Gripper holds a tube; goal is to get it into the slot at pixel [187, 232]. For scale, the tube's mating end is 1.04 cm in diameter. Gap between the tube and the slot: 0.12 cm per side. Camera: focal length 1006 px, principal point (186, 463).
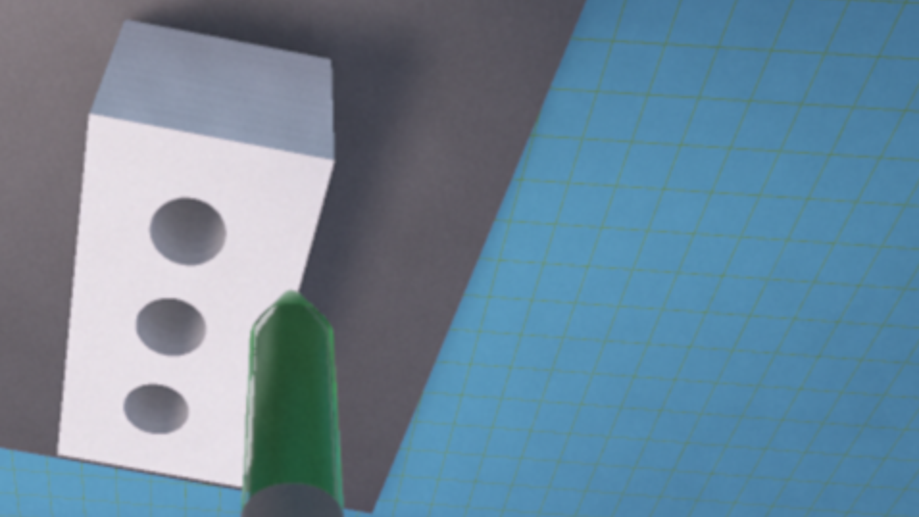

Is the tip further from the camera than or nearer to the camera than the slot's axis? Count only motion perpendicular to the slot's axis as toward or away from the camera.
nearer
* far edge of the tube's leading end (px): (289, 306)
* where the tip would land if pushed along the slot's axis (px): (294, 172)
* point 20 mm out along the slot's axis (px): (175, 301)
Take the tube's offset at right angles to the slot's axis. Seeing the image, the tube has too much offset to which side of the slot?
The right
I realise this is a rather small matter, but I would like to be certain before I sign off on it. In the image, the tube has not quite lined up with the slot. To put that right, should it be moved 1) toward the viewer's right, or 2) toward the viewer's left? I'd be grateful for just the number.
2
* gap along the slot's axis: 35 mm
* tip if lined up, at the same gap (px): (165, 361)
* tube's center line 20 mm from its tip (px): (291, 391)
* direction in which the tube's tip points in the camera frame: [0.07, -0.67, 0.74]
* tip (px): (290, 298)
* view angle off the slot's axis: 31°
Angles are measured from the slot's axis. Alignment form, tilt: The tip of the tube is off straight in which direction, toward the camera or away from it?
The tip is off straight by 2° away from the camera.
